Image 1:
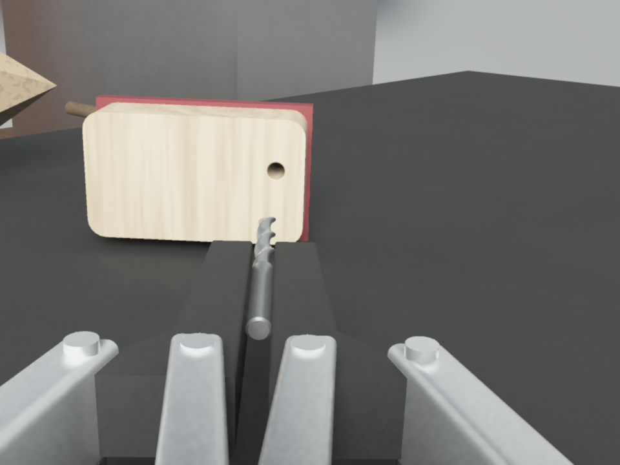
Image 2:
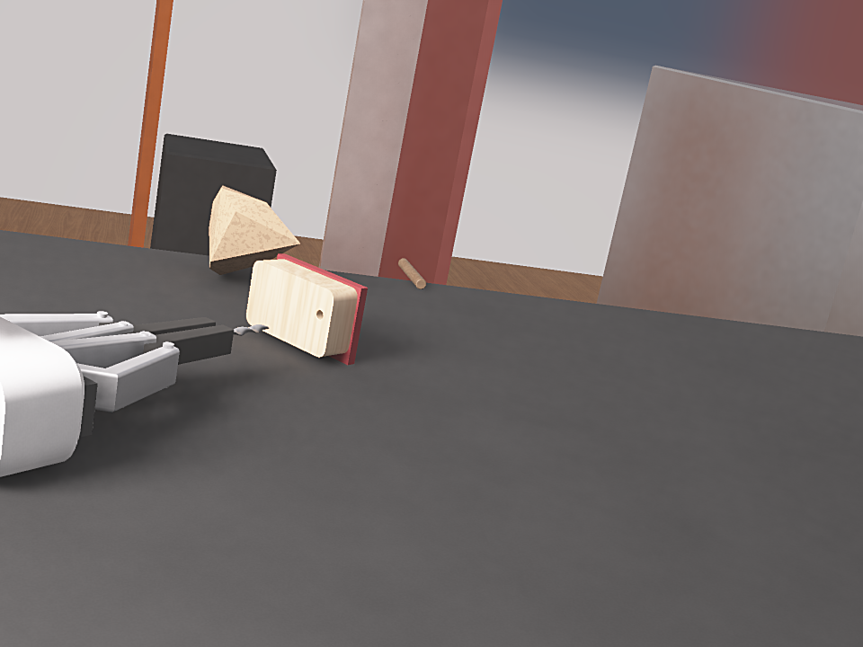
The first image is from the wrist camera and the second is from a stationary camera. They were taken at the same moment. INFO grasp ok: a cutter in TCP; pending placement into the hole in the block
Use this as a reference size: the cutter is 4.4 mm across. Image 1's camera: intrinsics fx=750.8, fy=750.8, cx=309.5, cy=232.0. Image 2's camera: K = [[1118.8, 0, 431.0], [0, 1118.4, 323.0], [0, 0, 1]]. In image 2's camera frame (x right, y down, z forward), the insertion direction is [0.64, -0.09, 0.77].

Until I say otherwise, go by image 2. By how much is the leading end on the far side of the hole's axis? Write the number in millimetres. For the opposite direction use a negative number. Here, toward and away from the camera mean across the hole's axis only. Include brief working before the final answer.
Image 2: leading end at (266, 327), hole at (319, 314)
Image 1: leading end at (267, 220), hole at (275, 171)
Let g be the gap along the axis, d the offset away from image 2's camera, and s the offset downward in image 2
s ≈ 3.0 mm
In image 2 it looks 26.9 mm out along the axis: 0.72 g + 0.7 d = 26.9
In image 1 it looks 1.6 mm across the axis (right is positive): -0.78 d + 0.63 s = 1.6
Solving: g = 37.0 mm, d = 0.4 mm
Answer: 0.4
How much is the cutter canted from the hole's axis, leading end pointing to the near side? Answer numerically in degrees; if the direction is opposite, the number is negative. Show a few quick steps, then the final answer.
Leading end at (266, 327)
10 mm back along its center line: (251, 329)
If it were straight, that would be at (250, 329)
The difference has a component of 0.8 px to the near side
At about 1.36 px/mm, that's 0.8 / 1.36 = 0.6 mm
Its tail end leans asin(0.6 / 10) = 3° that way, so its leading end points to the far side
Answer: -3
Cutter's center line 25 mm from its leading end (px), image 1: (264, 257)
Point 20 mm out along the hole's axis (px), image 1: (270, 189)
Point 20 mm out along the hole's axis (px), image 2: (291, 318)
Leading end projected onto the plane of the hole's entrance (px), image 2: (319, 320)
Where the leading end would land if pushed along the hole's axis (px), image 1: (278, 181)
